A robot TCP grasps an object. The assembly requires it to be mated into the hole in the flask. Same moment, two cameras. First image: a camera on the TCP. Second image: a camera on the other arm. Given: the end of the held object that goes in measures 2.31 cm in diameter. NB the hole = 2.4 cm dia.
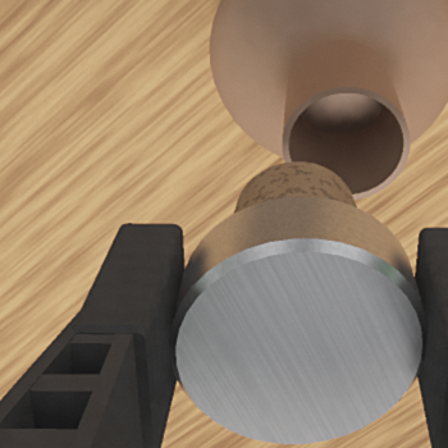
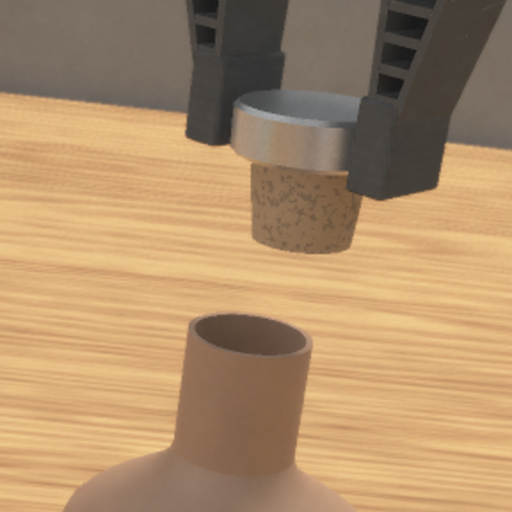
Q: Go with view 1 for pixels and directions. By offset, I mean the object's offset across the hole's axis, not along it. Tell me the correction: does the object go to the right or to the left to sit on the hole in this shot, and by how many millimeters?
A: To the right, 9.9 millimeters
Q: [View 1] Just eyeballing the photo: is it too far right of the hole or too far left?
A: It's too far left.
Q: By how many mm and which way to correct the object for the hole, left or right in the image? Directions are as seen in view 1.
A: 9.9 mm right
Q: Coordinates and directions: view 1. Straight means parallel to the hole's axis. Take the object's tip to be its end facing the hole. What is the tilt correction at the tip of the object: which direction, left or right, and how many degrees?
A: Right, 3°
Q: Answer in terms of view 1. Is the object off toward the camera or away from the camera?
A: toward the camera
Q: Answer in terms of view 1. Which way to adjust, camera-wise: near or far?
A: Far.
